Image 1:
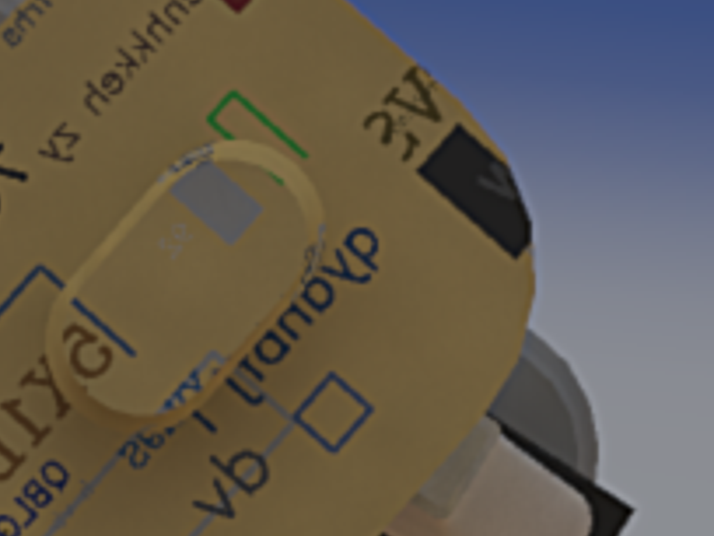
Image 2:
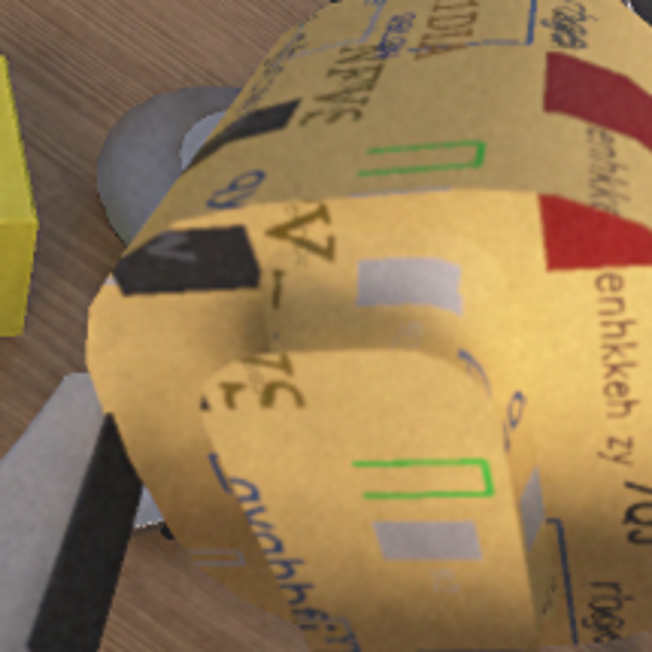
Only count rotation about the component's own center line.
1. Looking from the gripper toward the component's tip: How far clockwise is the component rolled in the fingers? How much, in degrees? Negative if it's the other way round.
-8
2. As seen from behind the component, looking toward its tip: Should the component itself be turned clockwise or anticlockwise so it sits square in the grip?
Clockwise
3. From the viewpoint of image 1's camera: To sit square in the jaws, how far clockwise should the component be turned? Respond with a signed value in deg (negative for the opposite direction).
-8
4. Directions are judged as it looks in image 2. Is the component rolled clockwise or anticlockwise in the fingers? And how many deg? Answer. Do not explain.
8 degrees anticlockwise
